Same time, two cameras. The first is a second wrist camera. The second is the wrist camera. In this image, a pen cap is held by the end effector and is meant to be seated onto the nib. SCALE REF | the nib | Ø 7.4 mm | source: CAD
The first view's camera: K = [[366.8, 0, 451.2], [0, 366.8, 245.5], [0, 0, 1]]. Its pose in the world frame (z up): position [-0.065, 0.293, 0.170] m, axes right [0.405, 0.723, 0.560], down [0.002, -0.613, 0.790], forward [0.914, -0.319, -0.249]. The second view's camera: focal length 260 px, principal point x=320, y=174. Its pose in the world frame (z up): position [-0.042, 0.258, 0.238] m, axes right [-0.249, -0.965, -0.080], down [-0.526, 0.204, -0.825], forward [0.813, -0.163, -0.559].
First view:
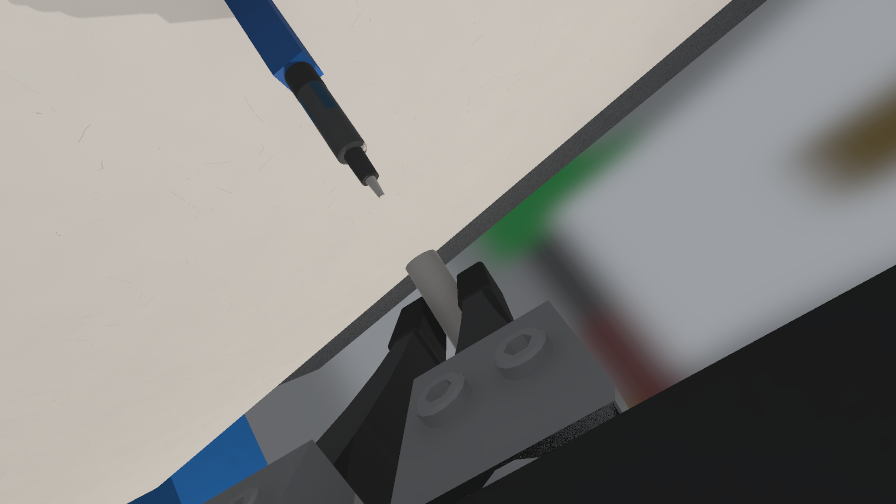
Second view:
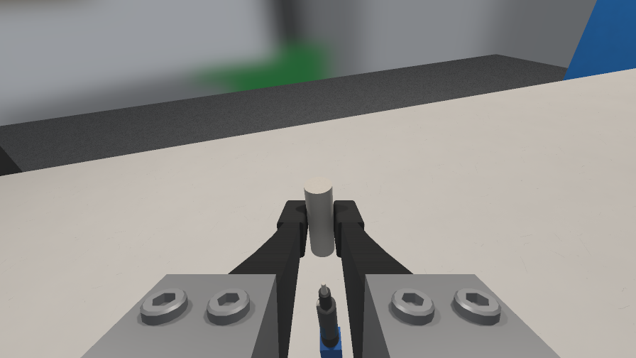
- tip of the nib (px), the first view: x=382, y=196
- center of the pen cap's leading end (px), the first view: x=420, y=259
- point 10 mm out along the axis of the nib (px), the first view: x=397, y=219
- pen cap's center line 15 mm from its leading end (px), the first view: x=444, y=297
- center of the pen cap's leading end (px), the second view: x=322, y=247
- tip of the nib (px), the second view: x=323, y=283
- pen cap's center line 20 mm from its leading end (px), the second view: x=320, y=217
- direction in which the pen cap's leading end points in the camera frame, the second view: [0.06, 0.83, 0.56]
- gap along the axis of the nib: 25.1 mm
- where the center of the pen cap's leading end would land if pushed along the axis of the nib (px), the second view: x=326, y=278
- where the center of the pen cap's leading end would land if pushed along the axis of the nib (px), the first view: x=381, y=201

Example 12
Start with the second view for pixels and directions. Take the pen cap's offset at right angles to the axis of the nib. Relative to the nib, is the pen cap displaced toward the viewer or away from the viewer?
Away from the viewer
